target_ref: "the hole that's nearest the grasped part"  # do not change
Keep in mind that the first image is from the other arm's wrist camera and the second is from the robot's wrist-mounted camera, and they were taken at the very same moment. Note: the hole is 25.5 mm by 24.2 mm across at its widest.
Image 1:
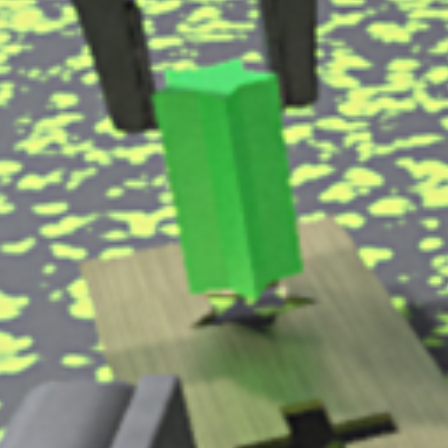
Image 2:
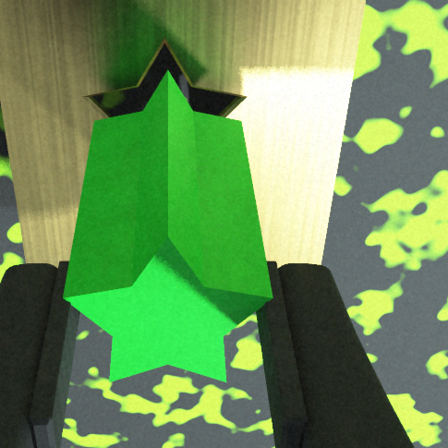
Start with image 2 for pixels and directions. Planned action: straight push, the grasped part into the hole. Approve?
Yes. It's lined up and straight, so push it straight in.
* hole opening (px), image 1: [251, 305]
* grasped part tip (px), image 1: [244, 276]
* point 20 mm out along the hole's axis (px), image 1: [236, 218]
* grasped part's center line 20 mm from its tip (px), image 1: [229, 187]
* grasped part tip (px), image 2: [167, 142]
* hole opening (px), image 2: [164, 121]
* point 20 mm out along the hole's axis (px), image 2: [165, 183]
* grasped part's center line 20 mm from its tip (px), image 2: [167, 211]
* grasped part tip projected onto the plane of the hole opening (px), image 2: [167, 122]
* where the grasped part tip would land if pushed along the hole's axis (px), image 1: [249, 305]
